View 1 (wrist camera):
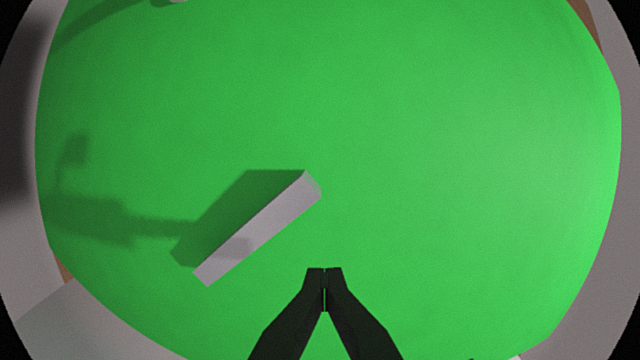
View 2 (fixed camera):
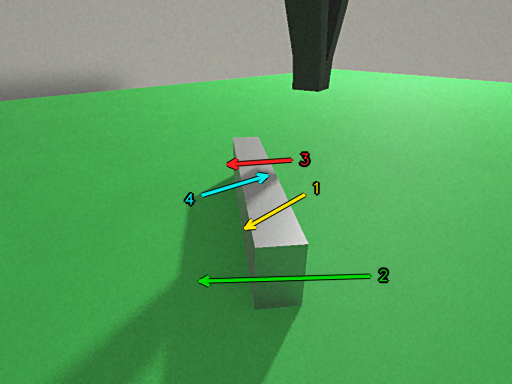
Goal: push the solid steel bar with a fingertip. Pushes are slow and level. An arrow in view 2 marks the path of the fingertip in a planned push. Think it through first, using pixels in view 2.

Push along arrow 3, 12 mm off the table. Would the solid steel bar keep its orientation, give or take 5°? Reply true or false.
Center of mass: [257, 196]
Path: [290, 160] to [228, 164]
Looking along the push, its line passes 66 mm right of the center of mass.
Pushing on the right turns it counterclockwise.
Answer: false
